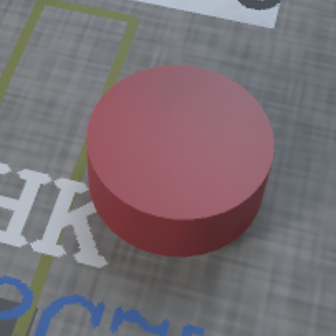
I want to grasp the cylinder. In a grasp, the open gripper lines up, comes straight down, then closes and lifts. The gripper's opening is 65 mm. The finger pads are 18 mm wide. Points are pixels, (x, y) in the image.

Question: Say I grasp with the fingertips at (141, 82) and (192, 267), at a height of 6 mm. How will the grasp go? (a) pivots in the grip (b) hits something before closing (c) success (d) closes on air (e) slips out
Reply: c
